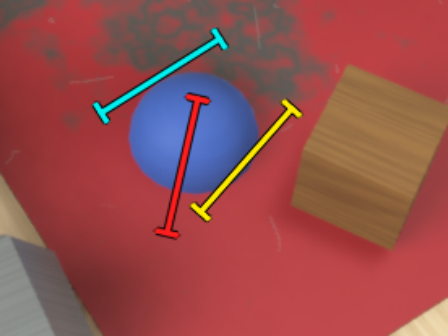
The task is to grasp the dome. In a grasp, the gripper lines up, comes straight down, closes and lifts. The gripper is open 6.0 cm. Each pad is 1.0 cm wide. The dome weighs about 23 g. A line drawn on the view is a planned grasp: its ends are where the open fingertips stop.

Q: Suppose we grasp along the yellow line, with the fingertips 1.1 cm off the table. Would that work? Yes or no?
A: No
